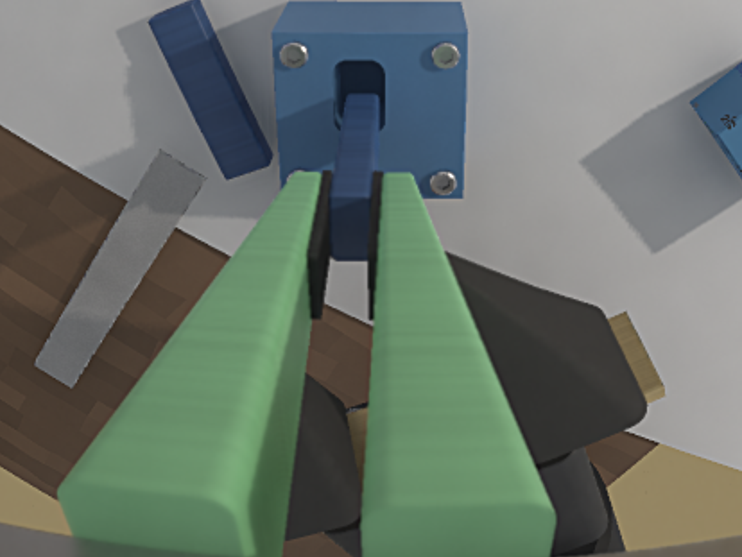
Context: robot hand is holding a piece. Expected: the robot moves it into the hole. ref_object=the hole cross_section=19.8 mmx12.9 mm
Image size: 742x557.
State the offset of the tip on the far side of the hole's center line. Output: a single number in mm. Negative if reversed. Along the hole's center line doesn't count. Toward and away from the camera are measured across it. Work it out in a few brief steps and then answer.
Tip at [363, 121], hole at [359, 97]
Gap along the axis ≈ 2.7 mm
Pushed straight in, it lands at [363, 117]
Its miss has a component of 18.7 px to the far side
Scale that way ≈ 3.72 px/mm
Offset = 18.7 / 3.72 = 5.0 mm
=> 5.0
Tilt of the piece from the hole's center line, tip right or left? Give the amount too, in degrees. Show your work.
Tip at [363, 121]
50 mm back along its center line: [351, 224]
If it were straight, that would be at [349, 224]
The difference has a component of 2.1 px right
At about 5.27 px/mm, that's 2.1 / 5.27 = 0.4 mm
Its rear end leans asin(0.4 / 50) = 0° that way
=> 0°
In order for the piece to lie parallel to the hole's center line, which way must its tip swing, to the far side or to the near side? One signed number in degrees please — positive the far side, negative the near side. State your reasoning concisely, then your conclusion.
If it were straight, the piece would be seen about 24° from end-on
It's seen about 23° from end-on
Its rear end leans 24 - 23 = 1° to the near side, so its tip points to the far side
=> -1
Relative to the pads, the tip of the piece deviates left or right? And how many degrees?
0°
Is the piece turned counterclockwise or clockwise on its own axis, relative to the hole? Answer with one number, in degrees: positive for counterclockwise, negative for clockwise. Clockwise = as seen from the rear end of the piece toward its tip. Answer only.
0
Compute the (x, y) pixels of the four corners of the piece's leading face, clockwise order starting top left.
[347, 94], [377, 94], [378, 147], [349, 147]
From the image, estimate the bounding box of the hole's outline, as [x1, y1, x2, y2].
[332, 59, 385, 134]
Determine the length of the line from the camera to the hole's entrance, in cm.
20.3 cm
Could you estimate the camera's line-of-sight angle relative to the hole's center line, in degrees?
22°
